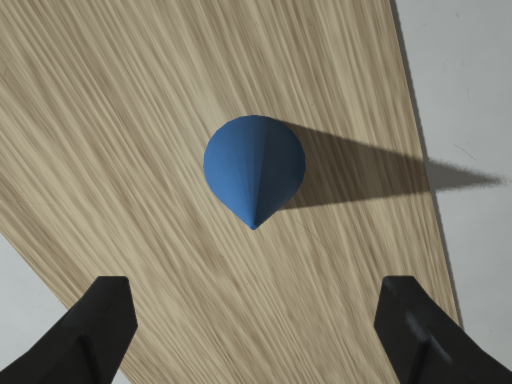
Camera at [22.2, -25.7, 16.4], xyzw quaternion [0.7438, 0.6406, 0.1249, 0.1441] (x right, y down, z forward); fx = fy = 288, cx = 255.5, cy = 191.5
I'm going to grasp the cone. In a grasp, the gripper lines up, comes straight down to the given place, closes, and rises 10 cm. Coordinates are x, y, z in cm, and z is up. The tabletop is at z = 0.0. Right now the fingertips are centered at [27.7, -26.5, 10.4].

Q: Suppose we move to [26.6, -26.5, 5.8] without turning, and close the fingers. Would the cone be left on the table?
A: No.

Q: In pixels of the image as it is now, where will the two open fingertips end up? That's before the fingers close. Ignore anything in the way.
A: [170, 197] and [331, 197]

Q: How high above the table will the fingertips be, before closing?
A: 5.8 cm
